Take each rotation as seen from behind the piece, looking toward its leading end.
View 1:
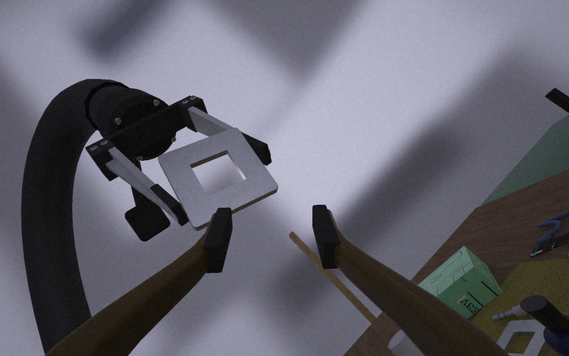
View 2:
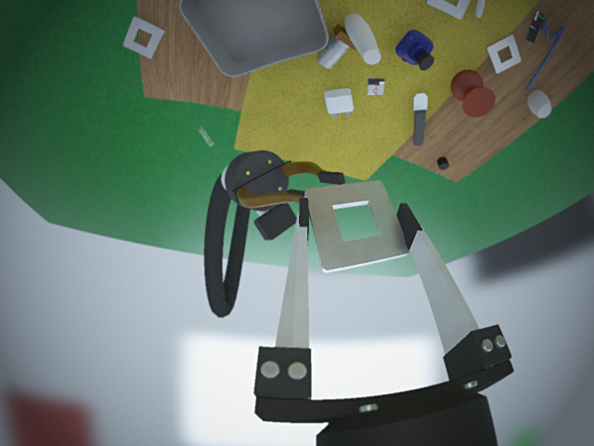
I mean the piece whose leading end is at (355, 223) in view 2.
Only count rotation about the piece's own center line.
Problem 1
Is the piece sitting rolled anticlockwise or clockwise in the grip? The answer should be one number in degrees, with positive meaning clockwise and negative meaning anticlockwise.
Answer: -11.9
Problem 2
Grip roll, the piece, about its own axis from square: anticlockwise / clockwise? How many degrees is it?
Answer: anticlockwise, 11.9°
